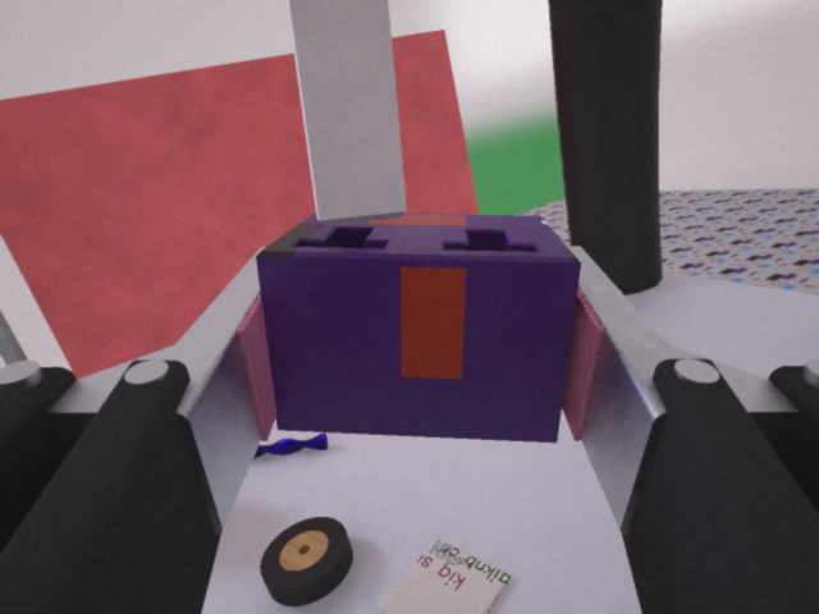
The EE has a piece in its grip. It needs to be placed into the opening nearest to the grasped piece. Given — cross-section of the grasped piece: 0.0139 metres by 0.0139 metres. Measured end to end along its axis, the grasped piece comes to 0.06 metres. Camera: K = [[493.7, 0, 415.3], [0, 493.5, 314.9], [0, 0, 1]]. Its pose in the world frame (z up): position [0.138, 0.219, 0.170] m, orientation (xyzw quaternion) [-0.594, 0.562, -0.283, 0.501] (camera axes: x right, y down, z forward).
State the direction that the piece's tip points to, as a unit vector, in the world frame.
[-0.09, 0.13, -0.99]

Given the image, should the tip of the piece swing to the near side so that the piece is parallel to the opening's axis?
No

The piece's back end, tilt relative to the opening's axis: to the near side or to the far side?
Far side

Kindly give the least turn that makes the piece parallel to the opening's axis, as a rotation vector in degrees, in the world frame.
[6, -4, -1]

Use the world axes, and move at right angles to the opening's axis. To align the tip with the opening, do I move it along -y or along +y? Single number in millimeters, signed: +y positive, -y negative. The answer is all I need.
1.9

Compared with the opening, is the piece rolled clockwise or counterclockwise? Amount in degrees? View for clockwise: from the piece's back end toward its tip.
Counterclockwise, 20 degrees

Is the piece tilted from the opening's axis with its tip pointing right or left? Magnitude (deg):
Right, 4 degrees

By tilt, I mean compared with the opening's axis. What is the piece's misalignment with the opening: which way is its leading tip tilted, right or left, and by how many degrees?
Right, 4 degrees

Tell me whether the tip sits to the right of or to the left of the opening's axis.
Right
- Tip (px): [357, 218]
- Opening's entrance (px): [346, 236]
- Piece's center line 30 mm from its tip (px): [334, 21]
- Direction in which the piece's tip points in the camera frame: [0.08, 0.95, 0.28]
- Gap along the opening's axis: 3.0 mm
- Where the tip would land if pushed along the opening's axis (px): [358, 236]
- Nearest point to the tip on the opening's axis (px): [345, 219]
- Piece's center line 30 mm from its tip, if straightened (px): [349, 15]
